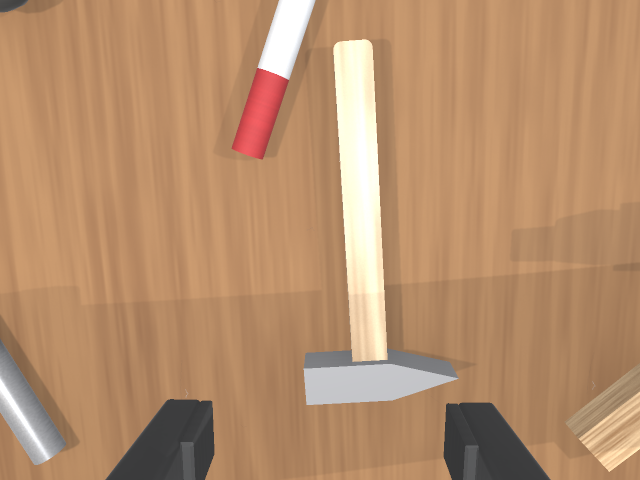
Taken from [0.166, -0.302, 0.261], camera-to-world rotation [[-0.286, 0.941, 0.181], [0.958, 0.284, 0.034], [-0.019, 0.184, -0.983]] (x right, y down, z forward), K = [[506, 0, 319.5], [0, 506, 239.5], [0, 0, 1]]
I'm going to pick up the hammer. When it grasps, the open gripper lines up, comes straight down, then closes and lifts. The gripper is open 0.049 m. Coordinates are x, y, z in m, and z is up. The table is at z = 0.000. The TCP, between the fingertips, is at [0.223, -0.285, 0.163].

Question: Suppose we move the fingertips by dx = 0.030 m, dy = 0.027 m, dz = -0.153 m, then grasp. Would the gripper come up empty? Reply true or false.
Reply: false

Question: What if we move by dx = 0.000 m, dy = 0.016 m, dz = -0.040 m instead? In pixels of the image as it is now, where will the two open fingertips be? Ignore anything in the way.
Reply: [296, 367] and [465, 368]

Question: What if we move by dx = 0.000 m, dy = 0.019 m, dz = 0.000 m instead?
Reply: [298, 450] and [528, 453]

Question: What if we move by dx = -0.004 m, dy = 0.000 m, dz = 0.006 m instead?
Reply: [212, 424] and [457, 427]

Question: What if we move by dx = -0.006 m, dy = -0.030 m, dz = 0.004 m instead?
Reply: [75, 371] and [318, 374]

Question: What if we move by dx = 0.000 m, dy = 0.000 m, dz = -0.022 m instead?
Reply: [233, 380] and [425, 382]
